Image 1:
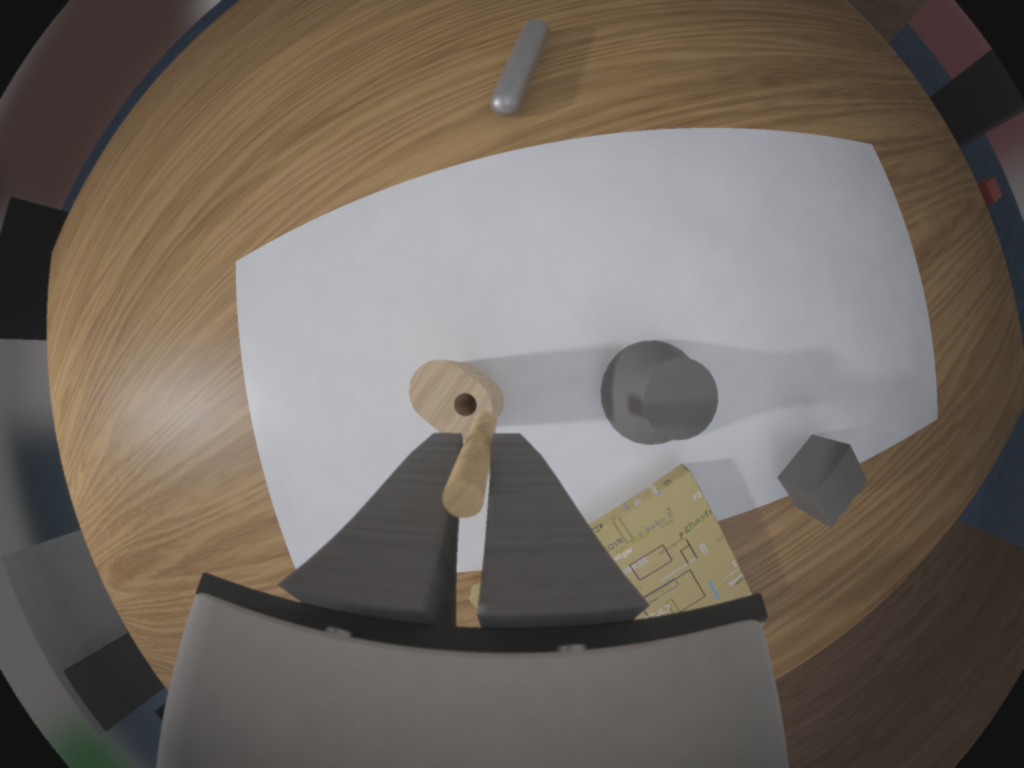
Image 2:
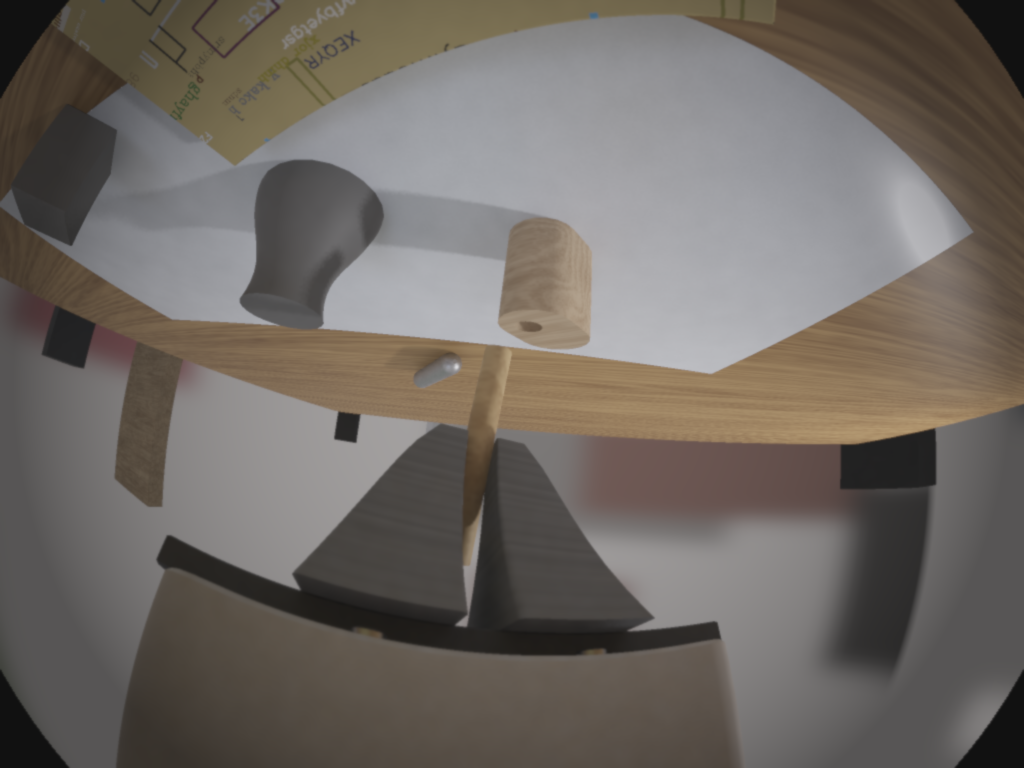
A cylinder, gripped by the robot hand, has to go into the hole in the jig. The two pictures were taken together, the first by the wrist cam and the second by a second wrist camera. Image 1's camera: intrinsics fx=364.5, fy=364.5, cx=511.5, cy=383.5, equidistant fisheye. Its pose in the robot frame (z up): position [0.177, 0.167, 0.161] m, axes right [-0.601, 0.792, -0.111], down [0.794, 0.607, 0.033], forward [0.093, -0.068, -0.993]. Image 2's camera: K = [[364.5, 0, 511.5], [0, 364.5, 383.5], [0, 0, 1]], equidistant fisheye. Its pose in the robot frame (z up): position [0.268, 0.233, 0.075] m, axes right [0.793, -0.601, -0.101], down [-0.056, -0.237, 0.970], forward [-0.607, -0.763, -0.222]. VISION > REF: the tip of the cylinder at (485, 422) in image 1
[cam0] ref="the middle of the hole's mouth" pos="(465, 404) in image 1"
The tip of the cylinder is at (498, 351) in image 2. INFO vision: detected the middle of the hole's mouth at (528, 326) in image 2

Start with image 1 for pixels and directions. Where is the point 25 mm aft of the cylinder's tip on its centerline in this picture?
(478, 445)
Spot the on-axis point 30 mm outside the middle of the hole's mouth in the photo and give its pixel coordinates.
(440, 414)
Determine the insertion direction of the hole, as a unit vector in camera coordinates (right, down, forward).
[0.11, -0.03, 0.99]
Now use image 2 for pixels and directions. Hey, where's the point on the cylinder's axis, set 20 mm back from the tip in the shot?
(483, 419)
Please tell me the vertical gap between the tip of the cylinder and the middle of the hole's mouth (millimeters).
11.1
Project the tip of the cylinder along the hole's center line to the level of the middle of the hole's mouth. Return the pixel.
(502, 315)
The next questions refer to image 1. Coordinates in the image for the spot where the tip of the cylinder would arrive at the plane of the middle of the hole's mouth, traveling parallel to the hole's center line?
(491, 418)
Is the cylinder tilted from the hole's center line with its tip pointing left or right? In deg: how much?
6 degrees left
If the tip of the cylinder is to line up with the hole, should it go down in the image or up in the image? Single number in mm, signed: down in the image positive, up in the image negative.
-4.8
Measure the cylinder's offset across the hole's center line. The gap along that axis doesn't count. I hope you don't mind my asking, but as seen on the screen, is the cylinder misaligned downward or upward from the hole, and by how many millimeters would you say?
Downward, 4.8 mm
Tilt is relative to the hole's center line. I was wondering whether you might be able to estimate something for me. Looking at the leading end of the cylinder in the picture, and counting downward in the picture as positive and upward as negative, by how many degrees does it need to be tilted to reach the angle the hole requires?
+6°
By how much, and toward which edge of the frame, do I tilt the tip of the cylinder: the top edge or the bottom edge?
6° toward the bottom edge
